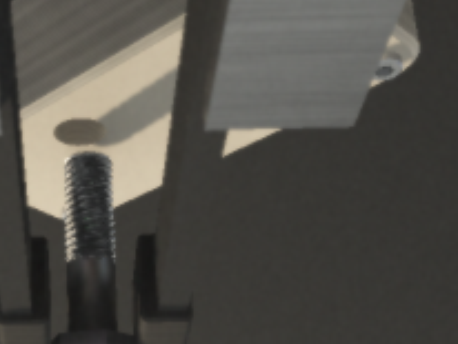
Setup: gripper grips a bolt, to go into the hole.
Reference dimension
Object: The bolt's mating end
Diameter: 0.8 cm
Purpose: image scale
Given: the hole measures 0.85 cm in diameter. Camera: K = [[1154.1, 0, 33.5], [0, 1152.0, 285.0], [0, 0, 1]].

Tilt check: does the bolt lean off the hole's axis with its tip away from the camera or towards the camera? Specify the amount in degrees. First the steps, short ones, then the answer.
If it were straight, the bolt would be seen about 60° from end-on
It's seen about 67° from end-on
Its back end leans 67 - 60 = 7° away from the camera, so its tip points towards the camera
Answer: 7° towards

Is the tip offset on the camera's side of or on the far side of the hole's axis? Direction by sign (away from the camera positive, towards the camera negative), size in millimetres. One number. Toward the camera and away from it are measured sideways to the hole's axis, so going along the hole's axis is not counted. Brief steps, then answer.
Tip at [88, 160], hole at [79, 132]
Gap along the axis ≈ 2.6 mm
Pushed straight in, it lands at [87, 146]
Its miss has a component of 14.1 px away from the camera
Scale that way ≈ 3.19 px/mm
Offset = 14.1 / 3.19 = 4.4 mm
Answer: 4.4
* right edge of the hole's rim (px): [106, 131]
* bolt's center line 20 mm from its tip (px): [91, 277]
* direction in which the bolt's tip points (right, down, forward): [-0.01, -0.95, 0.30]
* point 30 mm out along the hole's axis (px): [84, 305]
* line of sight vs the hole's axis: 59°
